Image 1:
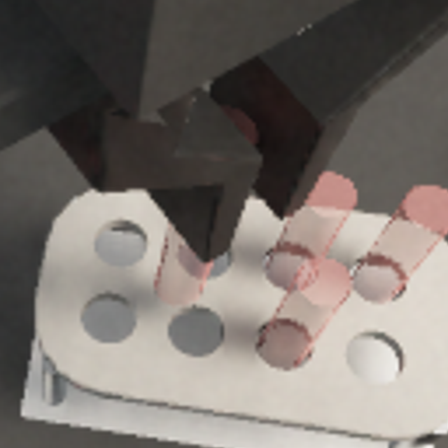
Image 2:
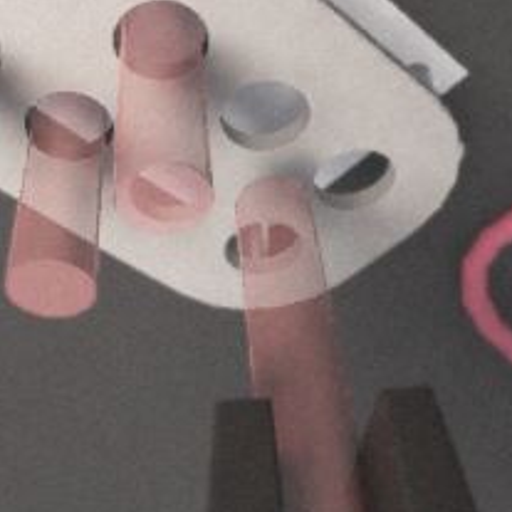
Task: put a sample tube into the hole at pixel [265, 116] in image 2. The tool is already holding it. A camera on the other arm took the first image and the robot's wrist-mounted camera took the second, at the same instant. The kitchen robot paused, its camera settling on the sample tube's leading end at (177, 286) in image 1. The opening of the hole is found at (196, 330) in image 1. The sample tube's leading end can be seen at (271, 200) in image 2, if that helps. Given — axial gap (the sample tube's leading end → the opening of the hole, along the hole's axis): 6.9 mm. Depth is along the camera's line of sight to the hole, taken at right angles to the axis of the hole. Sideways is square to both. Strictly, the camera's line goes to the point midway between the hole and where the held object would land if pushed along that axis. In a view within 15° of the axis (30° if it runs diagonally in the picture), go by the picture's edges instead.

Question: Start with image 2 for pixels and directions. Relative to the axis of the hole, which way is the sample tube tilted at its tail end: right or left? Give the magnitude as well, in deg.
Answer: 0°
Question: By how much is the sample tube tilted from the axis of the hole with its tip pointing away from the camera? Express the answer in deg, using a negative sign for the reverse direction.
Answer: 0
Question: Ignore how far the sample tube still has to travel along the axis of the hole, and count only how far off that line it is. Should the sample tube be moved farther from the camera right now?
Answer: No
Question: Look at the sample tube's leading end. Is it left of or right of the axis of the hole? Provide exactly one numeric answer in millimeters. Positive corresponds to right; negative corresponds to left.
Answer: -1
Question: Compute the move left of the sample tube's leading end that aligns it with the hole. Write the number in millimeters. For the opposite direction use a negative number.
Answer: -1
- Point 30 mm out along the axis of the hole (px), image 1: (228, 249)
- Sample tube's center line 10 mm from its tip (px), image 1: (186, 259)
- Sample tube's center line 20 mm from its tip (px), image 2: (293, 342)
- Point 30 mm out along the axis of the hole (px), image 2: (299, 325)
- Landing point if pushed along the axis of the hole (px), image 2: (265, 160)
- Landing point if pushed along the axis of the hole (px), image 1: (172, 303)
